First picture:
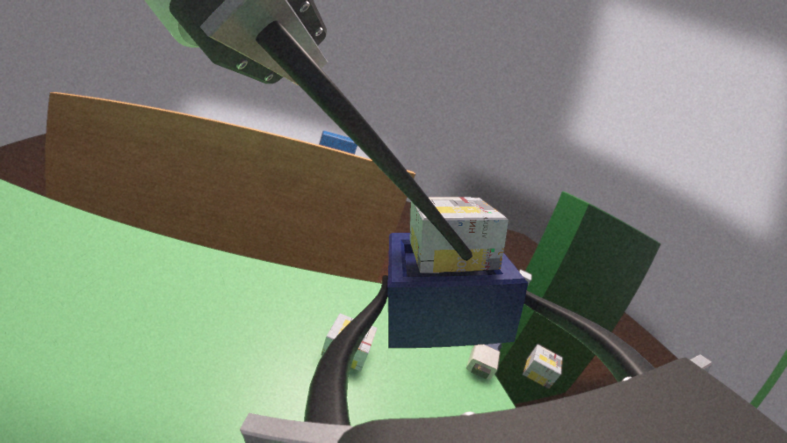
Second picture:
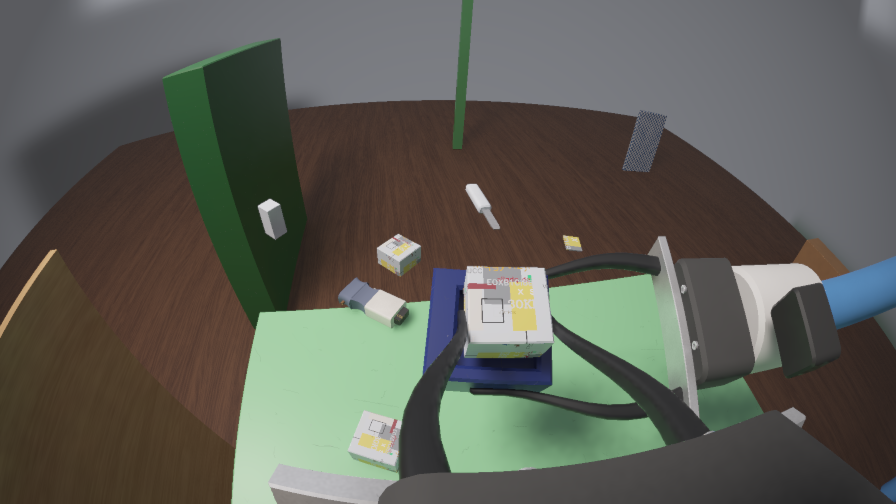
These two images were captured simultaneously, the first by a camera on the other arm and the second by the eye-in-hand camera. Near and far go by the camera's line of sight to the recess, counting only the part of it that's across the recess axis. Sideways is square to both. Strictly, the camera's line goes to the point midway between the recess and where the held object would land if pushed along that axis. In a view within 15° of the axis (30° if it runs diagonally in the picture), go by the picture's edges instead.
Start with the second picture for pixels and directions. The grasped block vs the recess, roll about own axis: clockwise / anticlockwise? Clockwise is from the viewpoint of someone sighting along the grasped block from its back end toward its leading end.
Anticlockwise
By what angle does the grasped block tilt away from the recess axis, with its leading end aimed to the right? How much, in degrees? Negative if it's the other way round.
0
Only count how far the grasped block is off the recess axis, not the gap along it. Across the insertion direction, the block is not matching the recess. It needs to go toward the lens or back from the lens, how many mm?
Toward the lens, 2.7 mm.
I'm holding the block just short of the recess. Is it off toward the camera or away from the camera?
It's off away from the camera.
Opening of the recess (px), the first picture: [446, 255]
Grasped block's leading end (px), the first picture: [451, 255]
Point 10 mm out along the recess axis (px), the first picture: [447, 236]
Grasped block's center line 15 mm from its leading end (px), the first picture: [454, 226]
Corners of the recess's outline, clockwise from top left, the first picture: [404, 240], [475, 240], [498, 272], [407, 274]
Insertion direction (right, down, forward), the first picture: [0.00, 0.96, 0.29]
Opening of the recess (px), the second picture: [497, 327]
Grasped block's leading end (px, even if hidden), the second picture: [500, 322]
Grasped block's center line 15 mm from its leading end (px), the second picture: [506, 311]
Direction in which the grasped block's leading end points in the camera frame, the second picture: [-0.03, 0.54, 0.84]
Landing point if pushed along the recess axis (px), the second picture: [500, 323]
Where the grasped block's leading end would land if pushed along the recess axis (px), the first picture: [451, 256]
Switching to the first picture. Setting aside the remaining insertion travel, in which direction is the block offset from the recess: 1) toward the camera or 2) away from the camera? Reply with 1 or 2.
1
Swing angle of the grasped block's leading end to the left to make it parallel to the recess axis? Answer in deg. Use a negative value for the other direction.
-1
